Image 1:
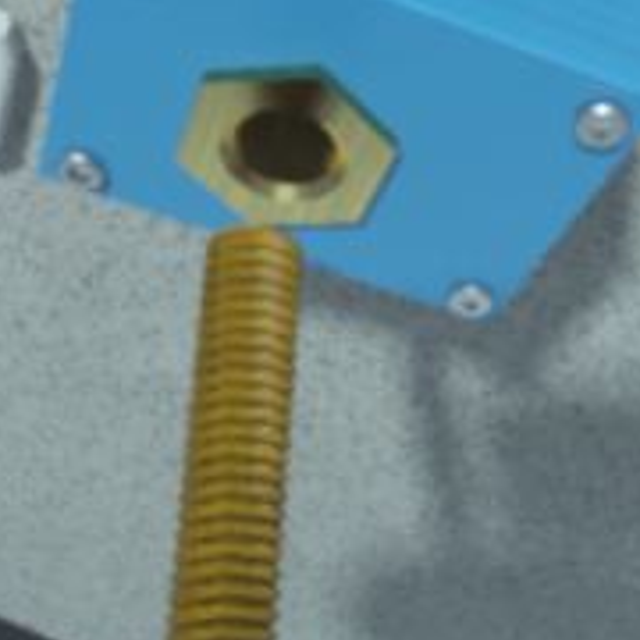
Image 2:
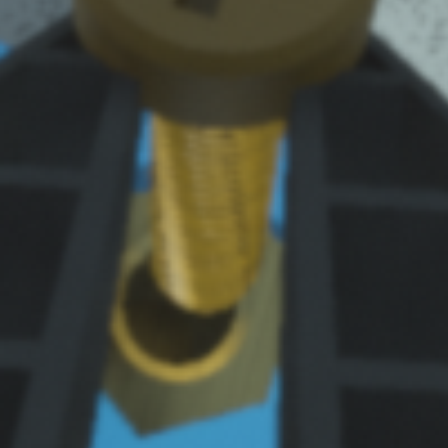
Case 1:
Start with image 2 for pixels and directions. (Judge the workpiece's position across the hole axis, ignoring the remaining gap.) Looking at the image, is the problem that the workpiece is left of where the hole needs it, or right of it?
It's right of it.
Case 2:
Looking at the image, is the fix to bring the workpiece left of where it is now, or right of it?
The fix is to bring it left.
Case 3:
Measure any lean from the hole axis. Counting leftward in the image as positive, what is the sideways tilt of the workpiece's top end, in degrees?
6°
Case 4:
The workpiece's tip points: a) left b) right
b
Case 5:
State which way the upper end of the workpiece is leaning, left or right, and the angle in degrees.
Left, 6 degrees
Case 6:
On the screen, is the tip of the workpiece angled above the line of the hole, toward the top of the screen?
No
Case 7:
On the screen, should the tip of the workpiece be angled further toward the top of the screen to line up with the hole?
Yes
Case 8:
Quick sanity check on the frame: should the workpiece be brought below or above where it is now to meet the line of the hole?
Below
